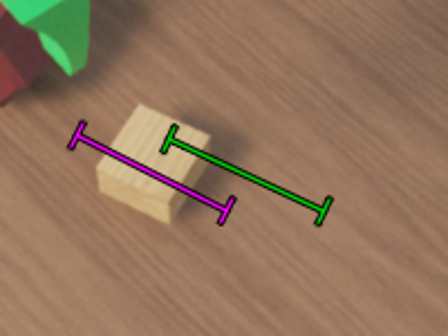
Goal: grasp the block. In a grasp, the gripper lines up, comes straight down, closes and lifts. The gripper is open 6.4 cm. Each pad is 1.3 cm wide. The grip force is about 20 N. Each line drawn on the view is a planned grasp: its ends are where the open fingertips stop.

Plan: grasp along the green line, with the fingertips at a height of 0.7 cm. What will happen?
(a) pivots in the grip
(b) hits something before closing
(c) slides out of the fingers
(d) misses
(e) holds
b
